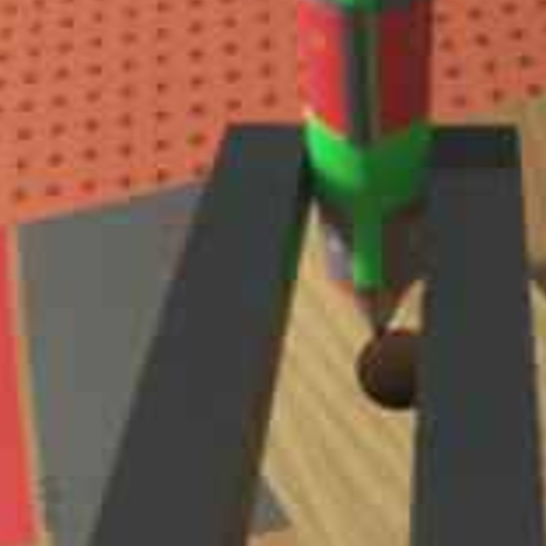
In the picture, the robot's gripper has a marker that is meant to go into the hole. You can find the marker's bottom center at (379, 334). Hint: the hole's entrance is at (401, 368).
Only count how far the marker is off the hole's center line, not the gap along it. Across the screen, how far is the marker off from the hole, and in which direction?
3 mm to the left

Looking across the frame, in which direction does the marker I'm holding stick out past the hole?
To the left.

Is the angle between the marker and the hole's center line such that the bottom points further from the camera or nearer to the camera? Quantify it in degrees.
nearer, 7°

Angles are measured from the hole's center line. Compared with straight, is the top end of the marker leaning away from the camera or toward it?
Away
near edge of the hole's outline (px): (408, 410)
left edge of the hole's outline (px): (356, 375)
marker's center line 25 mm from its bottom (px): (375, 251)
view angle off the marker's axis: 32°
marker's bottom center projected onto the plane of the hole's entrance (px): (385, 368)
